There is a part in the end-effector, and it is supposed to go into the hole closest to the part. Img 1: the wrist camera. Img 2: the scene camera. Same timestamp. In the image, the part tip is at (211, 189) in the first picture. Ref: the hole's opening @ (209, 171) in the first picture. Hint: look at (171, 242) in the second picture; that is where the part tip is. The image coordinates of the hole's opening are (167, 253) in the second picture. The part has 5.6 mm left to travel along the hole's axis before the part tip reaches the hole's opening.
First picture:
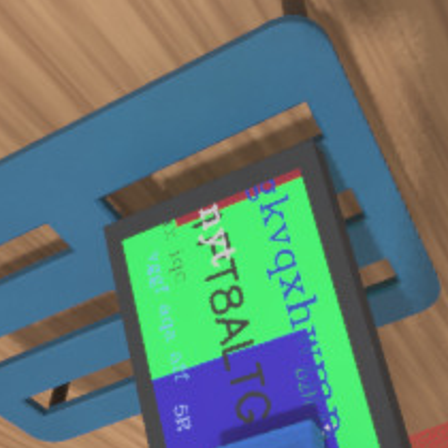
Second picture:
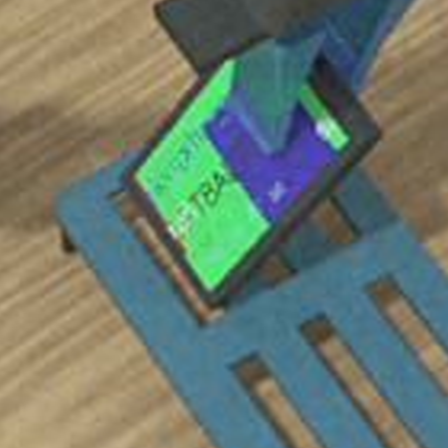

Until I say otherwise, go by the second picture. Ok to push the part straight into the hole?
No. Swing the part's rear end 25.5° left and 20.8° to the near side, pivoting on its tip. Move the part 0.6 mm left and 0.7 mm to the near side. Then guide it straight in.

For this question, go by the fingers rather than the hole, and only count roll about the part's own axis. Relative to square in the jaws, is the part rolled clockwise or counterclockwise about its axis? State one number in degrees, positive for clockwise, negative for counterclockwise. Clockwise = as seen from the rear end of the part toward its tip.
0.7

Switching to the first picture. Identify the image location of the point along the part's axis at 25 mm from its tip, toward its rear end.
(239, 301)

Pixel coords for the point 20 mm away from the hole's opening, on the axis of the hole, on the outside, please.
(205, 230)

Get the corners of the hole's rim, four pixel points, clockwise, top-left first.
(98, 201), (305, 103), (325, 140), (124, 231)

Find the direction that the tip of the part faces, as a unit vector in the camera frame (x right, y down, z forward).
[-0.26, -0.94, 0.22]

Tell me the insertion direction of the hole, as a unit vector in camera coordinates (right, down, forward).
[-0.08, -0.71, 0.70]

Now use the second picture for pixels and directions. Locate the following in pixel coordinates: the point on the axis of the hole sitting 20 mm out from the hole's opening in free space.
(171, 222)

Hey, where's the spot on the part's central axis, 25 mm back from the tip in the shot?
(216, 189)

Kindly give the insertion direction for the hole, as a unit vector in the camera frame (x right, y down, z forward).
[-0.02, 0.37, 0.93]

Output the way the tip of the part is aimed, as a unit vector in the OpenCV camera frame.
[-0.49, 0.55, 0.68]

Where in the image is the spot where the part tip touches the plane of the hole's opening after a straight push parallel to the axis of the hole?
(170, 251)

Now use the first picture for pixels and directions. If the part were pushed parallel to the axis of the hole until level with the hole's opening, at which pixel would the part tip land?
(211, 174)

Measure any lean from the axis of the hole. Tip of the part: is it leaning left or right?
Left.

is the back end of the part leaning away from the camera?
yes
